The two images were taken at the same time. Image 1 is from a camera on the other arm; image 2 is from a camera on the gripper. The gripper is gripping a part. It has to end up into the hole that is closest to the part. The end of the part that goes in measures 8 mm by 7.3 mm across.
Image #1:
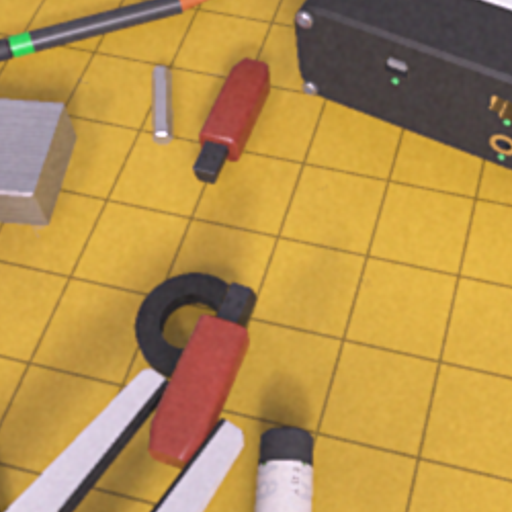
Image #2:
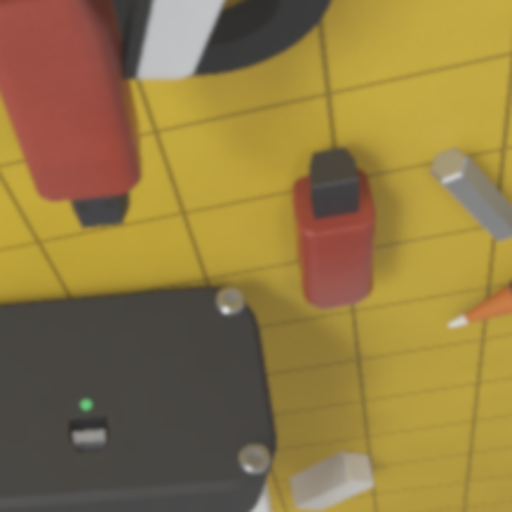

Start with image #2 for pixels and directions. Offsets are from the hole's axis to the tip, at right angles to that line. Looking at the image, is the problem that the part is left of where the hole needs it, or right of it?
It's right of it.
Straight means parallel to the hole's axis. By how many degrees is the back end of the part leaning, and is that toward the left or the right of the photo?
8°, toward the left.
